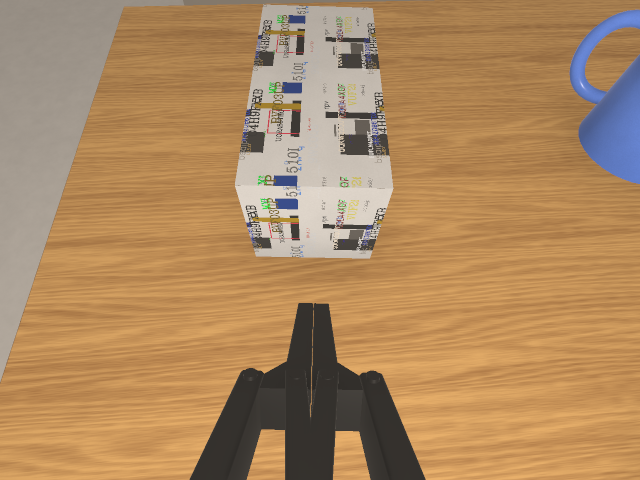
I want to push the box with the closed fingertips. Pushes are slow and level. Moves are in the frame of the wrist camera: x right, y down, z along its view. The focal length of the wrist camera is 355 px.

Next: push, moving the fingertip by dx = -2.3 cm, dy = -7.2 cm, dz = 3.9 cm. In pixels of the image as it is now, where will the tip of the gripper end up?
(274, 182)

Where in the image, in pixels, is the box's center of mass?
(315, 129)

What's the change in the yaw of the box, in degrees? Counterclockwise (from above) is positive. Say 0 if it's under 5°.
-9
